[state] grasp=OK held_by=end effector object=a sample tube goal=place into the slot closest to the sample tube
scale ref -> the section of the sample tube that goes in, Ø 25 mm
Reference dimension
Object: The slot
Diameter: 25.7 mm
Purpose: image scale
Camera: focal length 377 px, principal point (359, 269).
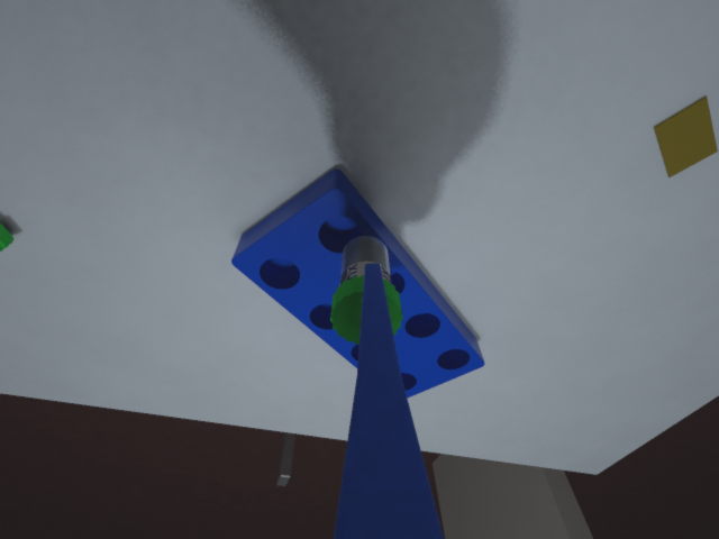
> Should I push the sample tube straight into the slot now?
No. Swing the sample tube's rear end 4.3° further from the camera, pivoting on its tip. Move the sample tube 1.40 cm to the left and 0.07 cm further from the camera. Then push it straight in.
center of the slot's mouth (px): (340, 235)
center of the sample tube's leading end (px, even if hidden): (365, 254)
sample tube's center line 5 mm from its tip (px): (365, 259)
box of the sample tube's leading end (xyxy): [344, 237, 385, 271]
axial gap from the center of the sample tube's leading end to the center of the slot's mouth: 2.08 cm
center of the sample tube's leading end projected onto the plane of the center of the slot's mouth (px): (363, 234)
